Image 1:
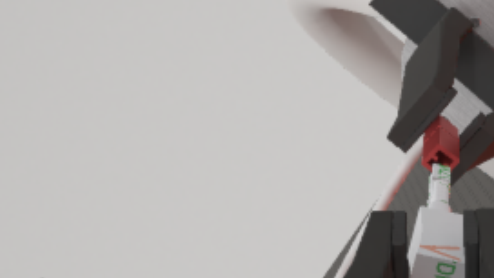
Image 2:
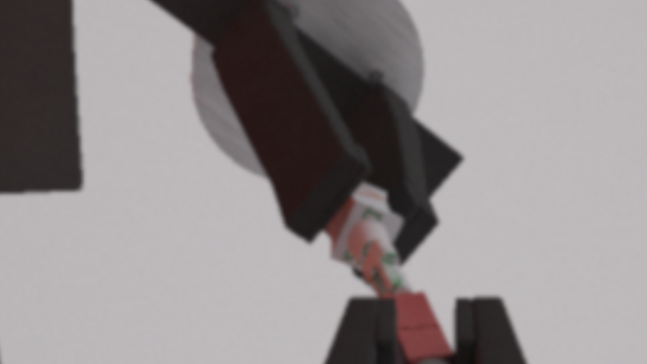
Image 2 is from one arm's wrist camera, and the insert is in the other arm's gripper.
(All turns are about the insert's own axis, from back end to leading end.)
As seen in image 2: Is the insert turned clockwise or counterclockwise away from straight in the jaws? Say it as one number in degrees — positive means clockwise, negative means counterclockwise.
-14.3
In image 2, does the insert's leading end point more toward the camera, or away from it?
toward
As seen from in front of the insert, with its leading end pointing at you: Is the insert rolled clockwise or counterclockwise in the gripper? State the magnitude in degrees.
counterclockwise, 14.3°
